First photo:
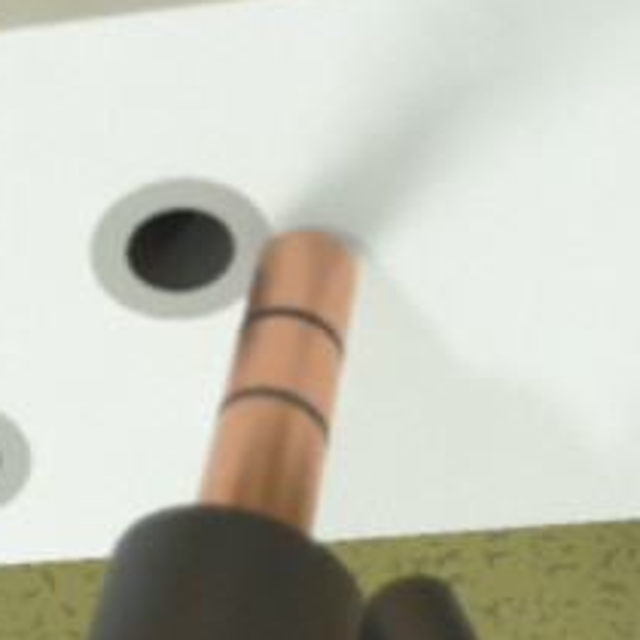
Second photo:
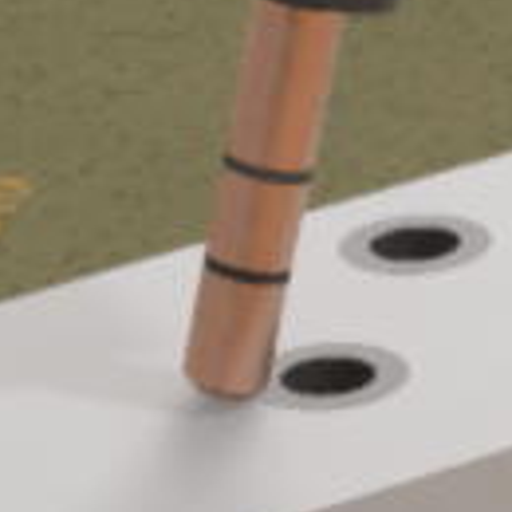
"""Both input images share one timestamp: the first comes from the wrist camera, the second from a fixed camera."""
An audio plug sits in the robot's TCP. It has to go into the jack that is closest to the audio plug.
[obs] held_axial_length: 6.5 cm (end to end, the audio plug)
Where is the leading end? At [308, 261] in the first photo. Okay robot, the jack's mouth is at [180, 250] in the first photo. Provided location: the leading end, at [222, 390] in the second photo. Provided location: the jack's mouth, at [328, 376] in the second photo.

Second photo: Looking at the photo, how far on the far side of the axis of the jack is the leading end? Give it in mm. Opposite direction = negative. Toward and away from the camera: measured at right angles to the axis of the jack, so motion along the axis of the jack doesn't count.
-2.6
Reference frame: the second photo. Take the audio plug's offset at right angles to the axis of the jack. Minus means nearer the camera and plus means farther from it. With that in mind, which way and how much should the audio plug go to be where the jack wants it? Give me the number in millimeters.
+2.6 mm
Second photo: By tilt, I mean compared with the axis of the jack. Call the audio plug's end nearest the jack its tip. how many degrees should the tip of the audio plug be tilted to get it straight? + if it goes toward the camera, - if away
-7°
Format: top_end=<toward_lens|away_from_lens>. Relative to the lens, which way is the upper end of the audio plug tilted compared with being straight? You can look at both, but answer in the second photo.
top_end=away_from_lens
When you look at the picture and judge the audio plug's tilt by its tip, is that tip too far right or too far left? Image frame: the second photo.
The tip is too far left.
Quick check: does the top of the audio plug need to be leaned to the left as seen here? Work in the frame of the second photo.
Yes.
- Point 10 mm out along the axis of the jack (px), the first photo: [200, 349]
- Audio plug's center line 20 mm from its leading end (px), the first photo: [263, 469]
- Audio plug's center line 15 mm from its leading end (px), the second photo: [262, 190]
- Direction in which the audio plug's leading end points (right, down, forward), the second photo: [-0.19, 0.93, 0.32]
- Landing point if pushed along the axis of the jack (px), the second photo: [222, 400]
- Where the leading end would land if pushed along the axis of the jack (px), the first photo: [306, 253]
